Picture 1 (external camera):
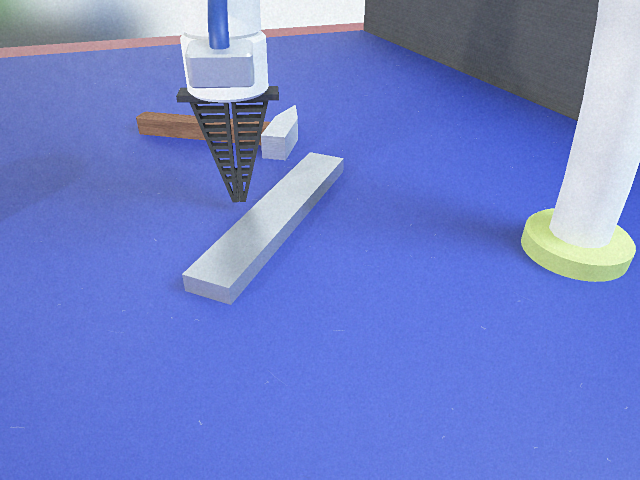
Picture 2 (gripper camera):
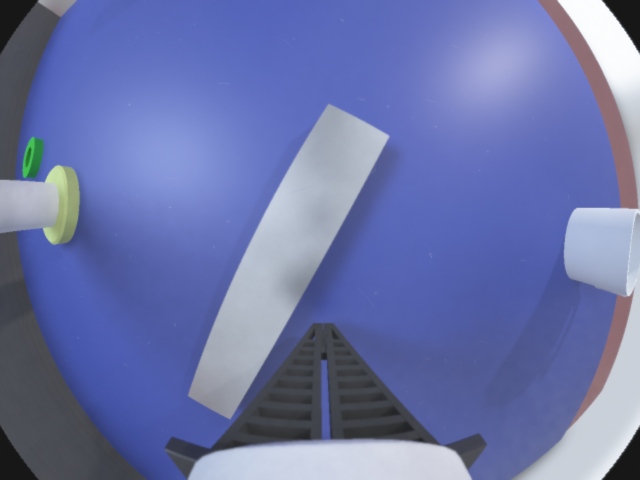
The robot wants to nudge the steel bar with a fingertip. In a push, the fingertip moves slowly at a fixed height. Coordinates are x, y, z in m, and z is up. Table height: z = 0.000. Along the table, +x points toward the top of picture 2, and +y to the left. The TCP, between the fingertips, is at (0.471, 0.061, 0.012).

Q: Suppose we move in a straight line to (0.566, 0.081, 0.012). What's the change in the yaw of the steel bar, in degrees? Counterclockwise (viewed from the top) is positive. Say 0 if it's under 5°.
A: 17

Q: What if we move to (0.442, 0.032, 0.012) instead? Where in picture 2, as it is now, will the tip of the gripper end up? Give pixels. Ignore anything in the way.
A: (364, 360)
